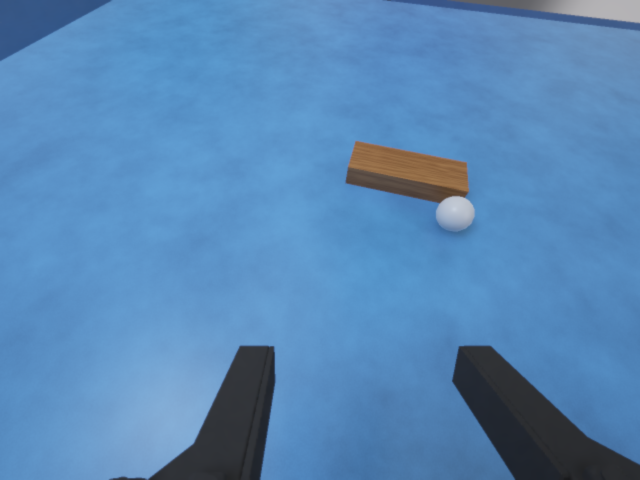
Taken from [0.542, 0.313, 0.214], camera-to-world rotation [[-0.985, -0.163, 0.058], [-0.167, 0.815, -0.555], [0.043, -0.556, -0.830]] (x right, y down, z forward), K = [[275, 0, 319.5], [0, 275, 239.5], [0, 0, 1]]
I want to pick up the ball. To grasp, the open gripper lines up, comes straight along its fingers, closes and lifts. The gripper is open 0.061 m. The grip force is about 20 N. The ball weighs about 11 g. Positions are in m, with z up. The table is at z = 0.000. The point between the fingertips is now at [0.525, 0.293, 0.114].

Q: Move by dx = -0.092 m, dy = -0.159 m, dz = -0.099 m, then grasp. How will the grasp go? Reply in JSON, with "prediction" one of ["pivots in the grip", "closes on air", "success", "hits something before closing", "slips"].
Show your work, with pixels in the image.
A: Open fingertips: [425, 220] and [488, 221]
Their height above the table: 0.015 m
Way in: clear.
The fingers overlap it by 0.012 m from their tips.
Width at the pads: 0.030 m
Once gripped, the pads press on it about 20° from head-on.
Weight: about 11 g
Center of mass: [454, 213]
The pads can hold that.
Answer: {"prediction": "success"}

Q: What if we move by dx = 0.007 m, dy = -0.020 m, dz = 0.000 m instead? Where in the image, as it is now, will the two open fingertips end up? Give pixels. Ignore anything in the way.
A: [271, 304] and [431, 305]

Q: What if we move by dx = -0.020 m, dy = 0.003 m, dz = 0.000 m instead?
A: [332, 387] and [516, 386]

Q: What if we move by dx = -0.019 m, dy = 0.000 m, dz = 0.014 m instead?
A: [334, 367] and [539, 366]

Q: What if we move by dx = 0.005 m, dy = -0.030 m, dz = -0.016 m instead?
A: [285, 296] and [421, 297]

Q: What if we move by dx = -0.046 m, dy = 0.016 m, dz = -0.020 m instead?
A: [398, 448] and [565, 445]

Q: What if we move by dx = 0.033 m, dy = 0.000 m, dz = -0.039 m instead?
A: [212, 366] and [345, 365]

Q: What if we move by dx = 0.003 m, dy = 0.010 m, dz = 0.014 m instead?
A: [251, 390] and [471, 389]

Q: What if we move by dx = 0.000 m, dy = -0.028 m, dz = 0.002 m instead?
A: [293, 285] and [449, 287]
